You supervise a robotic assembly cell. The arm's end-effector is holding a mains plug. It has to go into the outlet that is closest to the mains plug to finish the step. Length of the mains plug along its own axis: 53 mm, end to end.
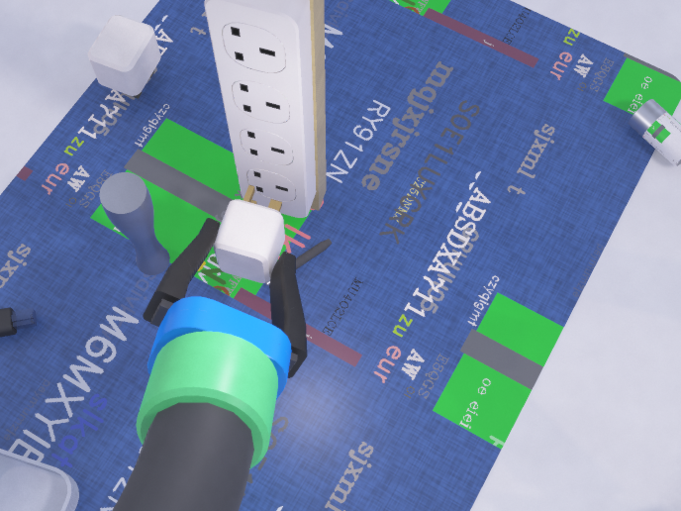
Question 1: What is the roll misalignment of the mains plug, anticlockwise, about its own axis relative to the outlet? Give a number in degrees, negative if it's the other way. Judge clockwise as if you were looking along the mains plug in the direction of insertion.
0
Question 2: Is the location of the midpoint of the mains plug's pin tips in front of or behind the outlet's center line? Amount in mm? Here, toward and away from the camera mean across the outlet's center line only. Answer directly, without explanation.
in front, 0.3 mm
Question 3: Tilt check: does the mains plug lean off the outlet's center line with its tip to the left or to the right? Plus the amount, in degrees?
0 degrees
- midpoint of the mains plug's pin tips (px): [266, 198]
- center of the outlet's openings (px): [271, 185]
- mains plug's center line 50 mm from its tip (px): [242, 262]
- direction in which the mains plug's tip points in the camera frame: [0.29, -0.87, 0.39]
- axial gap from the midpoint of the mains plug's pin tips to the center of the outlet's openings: 10.7 mm
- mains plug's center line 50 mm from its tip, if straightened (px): [242, 262]
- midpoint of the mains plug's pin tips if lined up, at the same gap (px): [266, 198]
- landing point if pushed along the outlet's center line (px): [271, 185]
